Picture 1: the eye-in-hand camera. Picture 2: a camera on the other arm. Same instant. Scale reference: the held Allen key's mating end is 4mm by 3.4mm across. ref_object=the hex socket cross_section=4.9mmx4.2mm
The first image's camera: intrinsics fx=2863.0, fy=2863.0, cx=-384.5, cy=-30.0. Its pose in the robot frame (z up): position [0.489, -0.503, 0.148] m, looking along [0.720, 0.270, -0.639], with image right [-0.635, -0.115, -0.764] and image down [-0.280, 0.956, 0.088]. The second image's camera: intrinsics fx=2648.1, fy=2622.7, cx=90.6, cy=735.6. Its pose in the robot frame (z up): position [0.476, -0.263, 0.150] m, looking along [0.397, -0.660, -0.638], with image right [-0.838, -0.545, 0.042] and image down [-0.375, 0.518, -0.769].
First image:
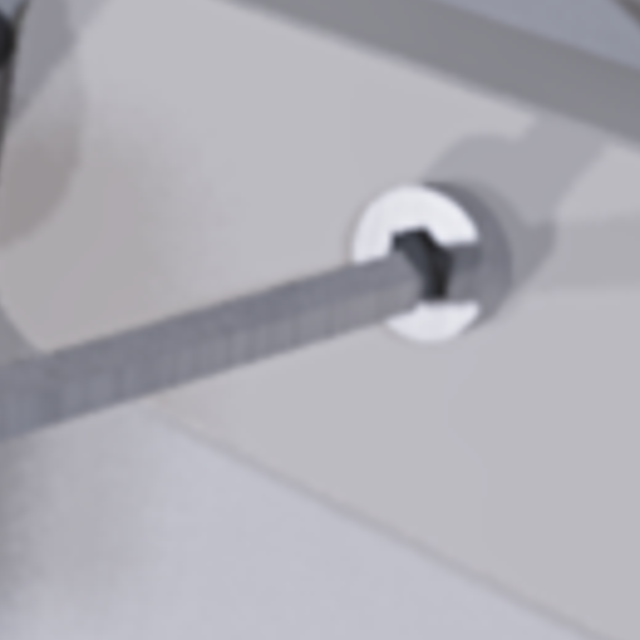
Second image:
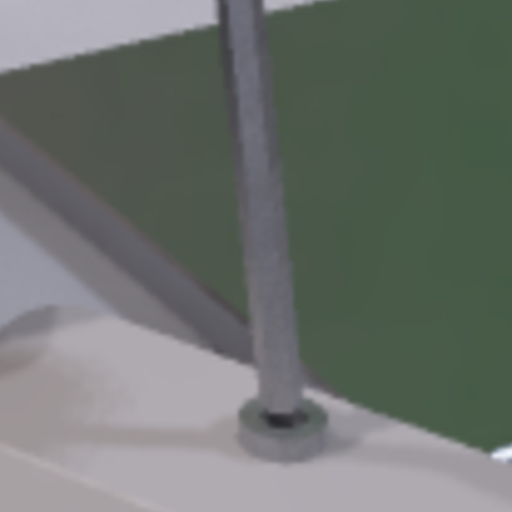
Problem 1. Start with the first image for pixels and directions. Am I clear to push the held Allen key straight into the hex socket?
No. Swing the held Allen key's tail end 10° closer to the camera, pivoting on its leading end. Turn it 2° clockwise, as seen from its tail end. Move the held Allen key 0.7 mm up in the image. Then push it straight in.
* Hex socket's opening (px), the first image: (418, 264)
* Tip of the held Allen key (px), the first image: (398, 283)
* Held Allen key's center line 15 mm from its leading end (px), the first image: (192, 345)
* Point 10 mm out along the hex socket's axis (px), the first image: (306, 293)
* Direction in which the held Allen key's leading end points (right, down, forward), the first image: [0.85, -0.16, 0.50]
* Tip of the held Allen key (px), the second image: (281, 404)
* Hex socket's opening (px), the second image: (283, 416)
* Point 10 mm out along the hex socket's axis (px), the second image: (293, 323)
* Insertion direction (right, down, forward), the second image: [-0.04, 0.77, 0.64]
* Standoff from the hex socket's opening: 1.7 mm
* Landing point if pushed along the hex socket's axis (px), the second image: (280, 420)
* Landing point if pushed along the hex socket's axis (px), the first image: (416, 278)
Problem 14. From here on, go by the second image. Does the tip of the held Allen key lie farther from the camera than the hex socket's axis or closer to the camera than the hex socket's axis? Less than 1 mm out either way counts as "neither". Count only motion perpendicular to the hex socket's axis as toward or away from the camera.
neither
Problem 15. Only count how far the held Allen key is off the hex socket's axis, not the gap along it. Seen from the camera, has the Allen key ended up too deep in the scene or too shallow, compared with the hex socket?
Too shallow
